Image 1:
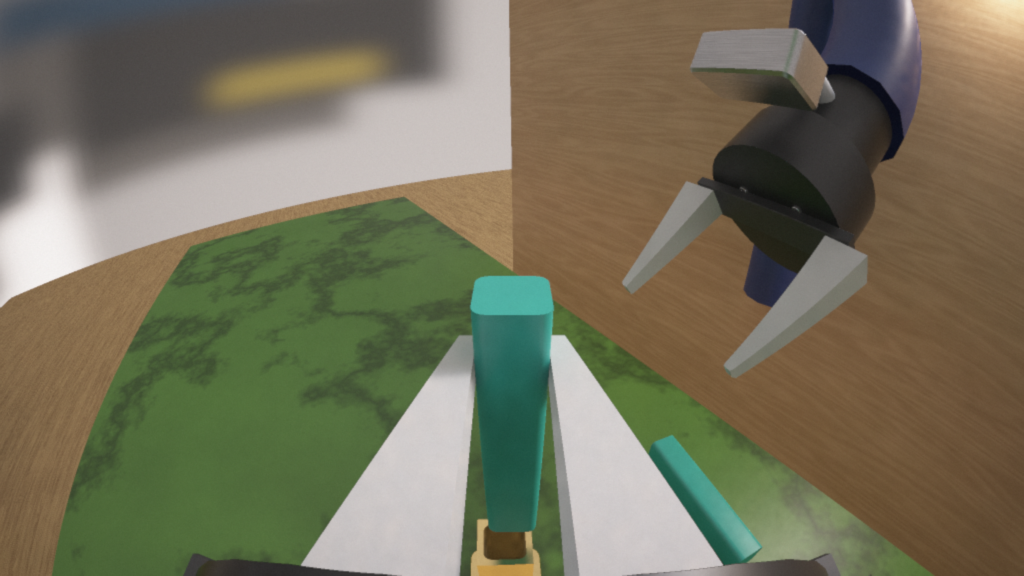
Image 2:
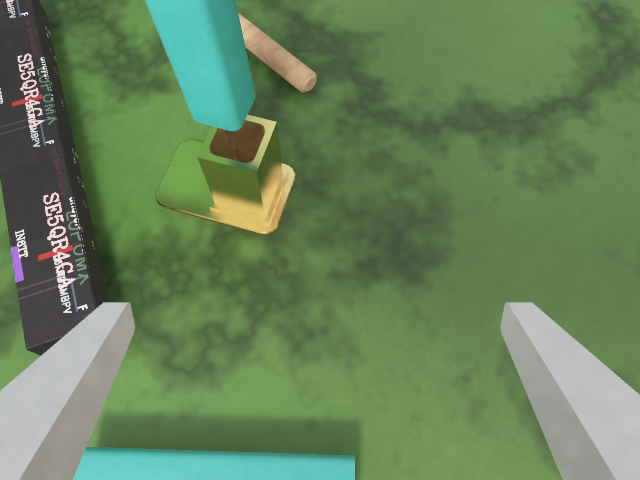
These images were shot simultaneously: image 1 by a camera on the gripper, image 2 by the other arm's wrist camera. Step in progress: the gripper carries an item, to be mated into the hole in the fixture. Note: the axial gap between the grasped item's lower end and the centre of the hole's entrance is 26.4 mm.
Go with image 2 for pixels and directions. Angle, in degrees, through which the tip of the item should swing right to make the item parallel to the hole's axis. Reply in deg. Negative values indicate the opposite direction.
-1.8
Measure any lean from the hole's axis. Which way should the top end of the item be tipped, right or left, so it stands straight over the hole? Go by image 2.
It should be tipped right.
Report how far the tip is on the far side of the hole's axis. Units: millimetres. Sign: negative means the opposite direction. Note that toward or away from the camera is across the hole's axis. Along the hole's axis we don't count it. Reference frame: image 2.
-3
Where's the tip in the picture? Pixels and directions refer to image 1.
x=511, y=512
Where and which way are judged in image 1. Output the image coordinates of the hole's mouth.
x=504, y=541
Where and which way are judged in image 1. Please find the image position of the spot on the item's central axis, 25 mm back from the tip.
x=511, y=478
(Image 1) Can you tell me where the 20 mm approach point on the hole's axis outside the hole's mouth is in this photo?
x=503, y=520
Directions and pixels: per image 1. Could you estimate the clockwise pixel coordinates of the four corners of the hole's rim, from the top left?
x=483, y=524, x=524, y=523, x=526, y=558, x=483, y=559
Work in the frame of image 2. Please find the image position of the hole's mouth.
x=237, y=139
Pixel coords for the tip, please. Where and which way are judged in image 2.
x=224, y=105
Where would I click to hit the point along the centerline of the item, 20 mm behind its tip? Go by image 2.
x=212, y=65
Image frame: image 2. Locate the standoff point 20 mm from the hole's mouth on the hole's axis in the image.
x=229, y=107
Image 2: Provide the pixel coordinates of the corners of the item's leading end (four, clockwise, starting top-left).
x=210, y=78, x=258, y=90, x=238, y=133, x=189, y=119
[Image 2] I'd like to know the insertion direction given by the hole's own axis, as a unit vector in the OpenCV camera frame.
[0.00, 0.40, 0.92]
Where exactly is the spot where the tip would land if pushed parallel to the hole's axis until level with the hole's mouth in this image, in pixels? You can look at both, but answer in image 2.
x=234, y=147
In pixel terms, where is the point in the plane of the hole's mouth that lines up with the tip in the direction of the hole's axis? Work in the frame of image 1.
x=512, y=540
